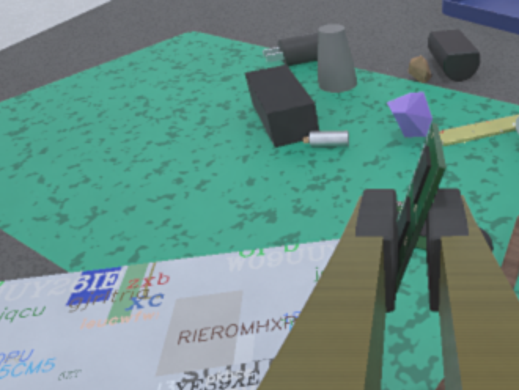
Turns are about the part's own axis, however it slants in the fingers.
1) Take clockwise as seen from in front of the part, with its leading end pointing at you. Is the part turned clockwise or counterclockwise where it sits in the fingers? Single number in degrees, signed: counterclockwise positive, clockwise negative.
19
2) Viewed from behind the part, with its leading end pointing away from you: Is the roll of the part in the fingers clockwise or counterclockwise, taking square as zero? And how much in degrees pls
Clockwise, 19 deg
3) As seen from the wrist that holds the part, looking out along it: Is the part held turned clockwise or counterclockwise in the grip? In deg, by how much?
Clockwise, 19 deg
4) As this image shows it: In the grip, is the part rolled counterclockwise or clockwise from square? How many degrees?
Clockwise, 19 deg
